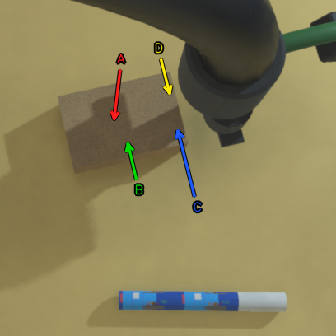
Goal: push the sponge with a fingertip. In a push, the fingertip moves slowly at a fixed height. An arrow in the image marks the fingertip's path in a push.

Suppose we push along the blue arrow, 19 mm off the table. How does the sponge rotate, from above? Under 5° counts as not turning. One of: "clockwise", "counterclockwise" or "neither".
counterclockwise
